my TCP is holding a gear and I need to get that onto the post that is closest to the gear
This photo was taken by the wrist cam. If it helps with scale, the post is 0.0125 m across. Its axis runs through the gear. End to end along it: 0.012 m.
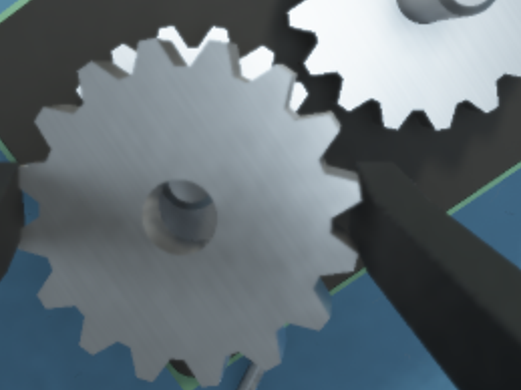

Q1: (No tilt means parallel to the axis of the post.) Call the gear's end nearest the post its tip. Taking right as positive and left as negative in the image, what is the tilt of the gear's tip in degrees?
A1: 12°
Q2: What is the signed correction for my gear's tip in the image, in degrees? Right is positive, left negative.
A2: -12°
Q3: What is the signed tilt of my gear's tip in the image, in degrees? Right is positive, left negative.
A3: 12°
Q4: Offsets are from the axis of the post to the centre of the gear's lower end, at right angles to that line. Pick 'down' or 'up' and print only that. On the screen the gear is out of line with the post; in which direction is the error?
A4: down
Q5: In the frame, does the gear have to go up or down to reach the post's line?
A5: It has to go up in the frame.
